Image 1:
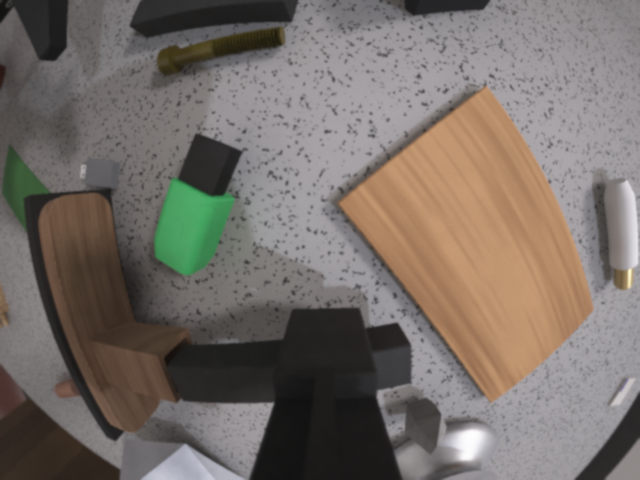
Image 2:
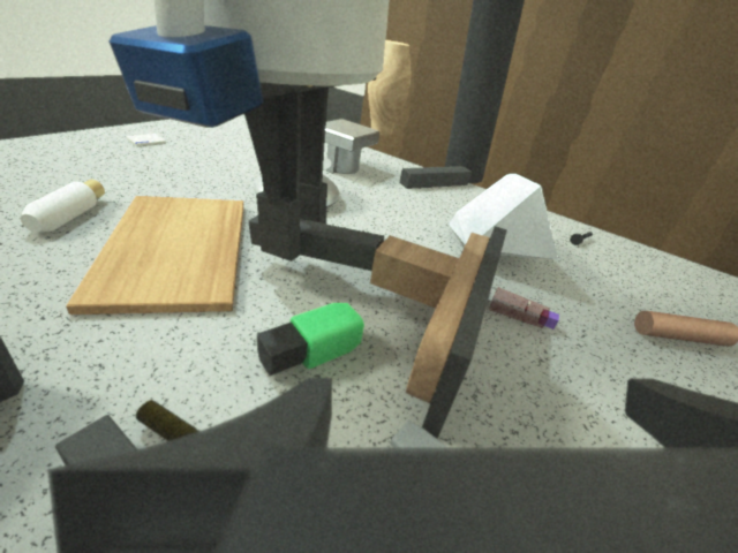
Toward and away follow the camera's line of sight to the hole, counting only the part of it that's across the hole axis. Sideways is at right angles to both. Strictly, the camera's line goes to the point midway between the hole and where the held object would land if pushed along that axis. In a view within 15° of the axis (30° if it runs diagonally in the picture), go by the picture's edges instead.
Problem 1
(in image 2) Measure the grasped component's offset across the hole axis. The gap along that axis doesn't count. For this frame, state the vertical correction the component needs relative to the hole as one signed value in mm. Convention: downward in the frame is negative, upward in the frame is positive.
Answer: -2.6 mm
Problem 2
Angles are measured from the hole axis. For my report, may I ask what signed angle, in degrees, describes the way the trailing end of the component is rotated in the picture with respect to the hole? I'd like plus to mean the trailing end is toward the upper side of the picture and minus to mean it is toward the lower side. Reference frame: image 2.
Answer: -7.1°
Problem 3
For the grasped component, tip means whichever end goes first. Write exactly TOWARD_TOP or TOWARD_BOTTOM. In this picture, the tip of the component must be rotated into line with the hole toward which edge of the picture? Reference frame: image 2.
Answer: TOWARD_BOTTOM
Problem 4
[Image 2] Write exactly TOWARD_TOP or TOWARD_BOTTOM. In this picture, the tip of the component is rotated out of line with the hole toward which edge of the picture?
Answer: TOWARD_TOP
